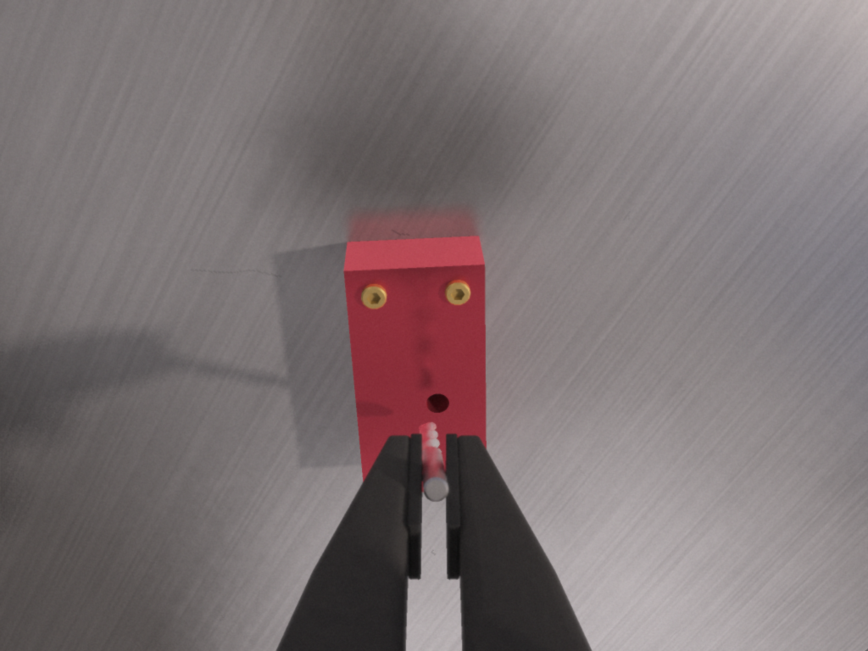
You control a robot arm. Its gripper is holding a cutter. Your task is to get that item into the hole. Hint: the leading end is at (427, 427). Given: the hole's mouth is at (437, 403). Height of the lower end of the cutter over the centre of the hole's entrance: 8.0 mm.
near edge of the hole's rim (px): (437, 393)
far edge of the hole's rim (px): (438, 412)
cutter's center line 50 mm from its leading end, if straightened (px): (437, 616)
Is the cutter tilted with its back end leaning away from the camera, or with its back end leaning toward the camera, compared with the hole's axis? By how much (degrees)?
toward, 25°
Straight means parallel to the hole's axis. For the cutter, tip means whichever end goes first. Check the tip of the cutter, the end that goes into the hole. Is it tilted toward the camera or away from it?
Away from it
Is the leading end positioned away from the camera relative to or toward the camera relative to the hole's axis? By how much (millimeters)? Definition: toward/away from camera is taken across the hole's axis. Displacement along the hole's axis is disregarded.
away, 0.4 mm
